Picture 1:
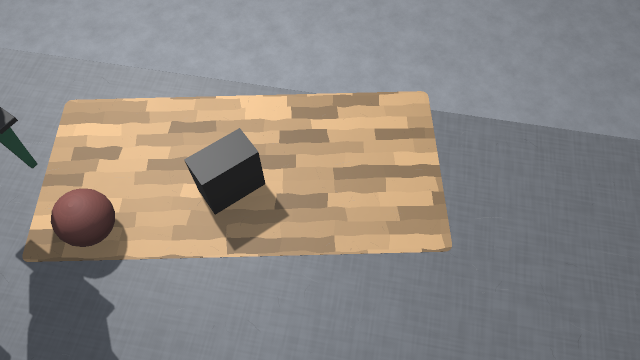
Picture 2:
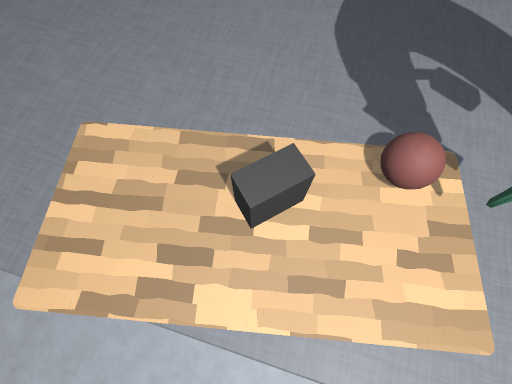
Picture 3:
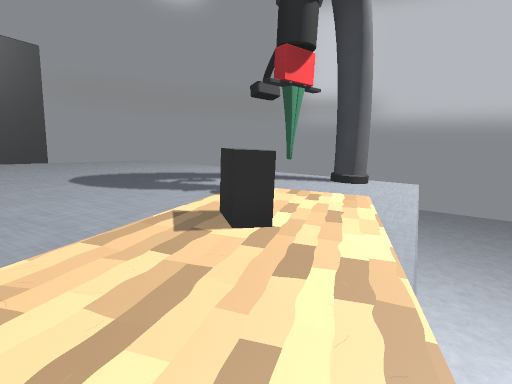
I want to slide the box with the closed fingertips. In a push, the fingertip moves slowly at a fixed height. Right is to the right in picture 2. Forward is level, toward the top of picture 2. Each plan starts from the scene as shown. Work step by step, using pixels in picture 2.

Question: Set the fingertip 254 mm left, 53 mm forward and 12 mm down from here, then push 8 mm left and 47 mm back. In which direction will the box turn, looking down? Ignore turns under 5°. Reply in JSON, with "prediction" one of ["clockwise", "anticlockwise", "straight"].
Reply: Center of mass: (270, 188)
Path: (239, 161) to (230, 201)
Looking along the push, its line passes 40 mm right of the center of mass.
Pushing on the right turns it counterclockwise.
Answer: {"prediction": "anticlockwise"}

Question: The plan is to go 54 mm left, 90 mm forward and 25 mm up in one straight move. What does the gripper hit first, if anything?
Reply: Path of the gripper's tip: (489, 203) to (430, 113)
Height above the table: 57 mm to 83 mm
Nothing is in the way.
Answer: Nothing
